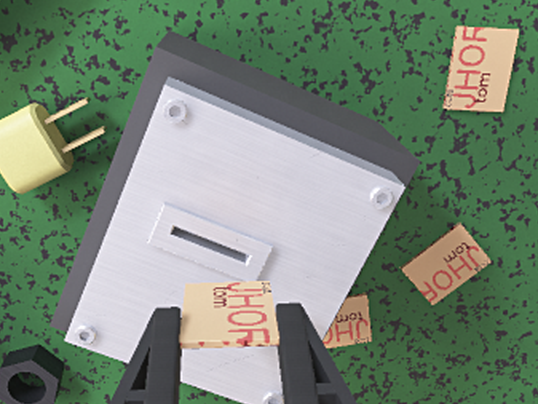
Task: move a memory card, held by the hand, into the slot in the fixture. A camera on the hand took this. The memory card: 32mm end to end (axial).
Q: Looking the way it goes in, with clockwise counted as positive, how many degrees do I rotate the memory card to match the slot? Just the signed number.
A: +25
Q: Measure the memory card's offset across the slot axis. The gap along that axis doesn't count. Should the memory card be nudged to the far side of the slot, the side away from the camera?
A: No
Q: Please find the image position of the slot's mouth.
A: (210, 245)
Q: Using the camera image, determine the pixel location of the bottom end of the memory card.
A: (227, 285)
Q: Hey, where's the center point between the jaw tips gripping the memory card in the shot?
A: (228, 319)
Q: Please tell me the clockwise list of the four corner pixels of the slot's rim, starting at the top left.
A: (174, 226), (249, 256), (246, 264), (170, 234)
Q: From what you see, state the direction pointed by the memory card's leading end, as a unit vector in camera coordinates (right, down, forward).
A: [-0.03, -0.35, 0.94]
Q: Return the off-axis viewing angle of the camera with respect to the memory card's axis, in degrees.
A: 26°
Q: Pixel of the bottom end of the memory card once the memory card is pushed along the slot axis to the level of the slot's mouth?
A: (226, 264)
